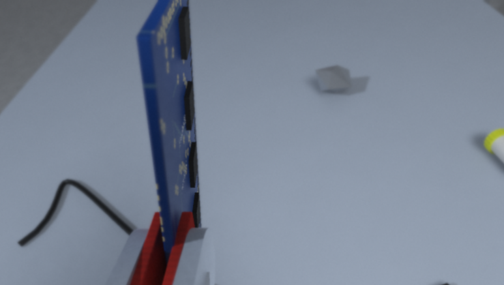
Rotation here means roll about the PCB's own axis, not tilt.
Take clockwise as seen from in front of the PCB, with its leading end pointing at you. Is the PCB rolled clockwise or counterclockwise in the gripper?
counterclockwise

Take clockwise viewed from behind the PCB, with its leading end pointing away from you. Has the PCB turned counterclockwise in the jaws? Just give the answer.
no

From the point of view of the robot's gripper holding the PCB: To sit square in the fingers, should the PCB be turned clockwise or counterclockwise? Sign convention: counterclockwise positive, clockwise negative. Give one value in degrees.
4.4

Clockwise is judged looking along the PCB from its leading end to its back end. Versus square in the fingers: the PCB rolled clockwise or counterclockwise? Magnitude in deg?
counterclockwise, 4.4°
